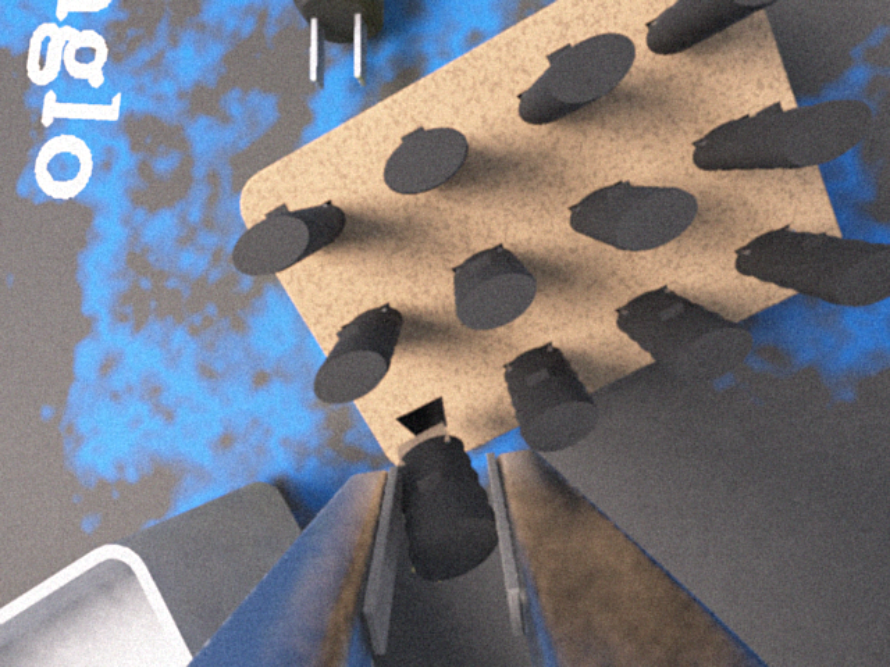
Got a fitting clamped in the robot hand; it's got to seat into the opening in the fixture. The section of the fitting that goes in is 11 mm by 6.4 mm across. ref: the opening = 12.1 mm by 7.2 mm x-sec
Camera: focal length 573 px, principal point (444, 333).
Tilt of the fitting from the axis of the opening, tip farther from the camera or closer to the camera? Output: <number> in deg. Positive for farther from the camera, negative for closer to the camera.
5
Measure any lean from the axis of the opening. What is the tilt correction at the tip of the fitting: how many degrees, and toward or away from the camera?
5° toward the camera
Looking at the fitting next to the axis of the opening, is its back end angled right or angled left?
Right
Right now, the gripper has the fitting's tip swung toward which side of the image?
Left
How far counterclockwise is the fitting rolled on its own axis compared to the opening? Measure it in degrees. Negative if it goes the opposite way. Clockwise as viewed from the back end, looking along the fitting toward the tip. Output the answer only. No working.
-1
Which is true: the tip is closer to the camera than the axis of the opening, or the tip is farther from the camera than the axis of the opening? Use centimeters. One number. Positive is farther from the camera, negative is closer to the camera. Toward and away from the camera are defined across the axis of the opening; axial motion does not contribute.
0.01
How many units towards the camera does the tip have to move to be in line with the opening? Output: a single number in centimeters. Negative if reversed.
0.01
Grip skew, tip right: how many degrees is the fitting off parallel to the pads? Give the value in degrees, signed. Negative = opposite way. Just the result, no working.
-9
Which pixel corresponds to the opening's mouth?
(425, 420)
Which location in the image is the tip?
(425, 441)
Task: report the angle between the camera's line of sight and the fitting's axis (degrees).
22
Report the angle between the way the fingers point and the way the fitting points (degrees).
9
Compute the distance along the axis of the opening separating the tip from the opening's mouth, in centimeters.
1.11
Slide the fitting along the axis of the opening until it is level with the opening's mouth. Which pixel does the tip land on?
(426, 420)
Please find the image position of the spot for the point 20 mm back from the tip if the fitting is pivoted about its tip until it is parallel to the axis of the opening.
(421, 490)
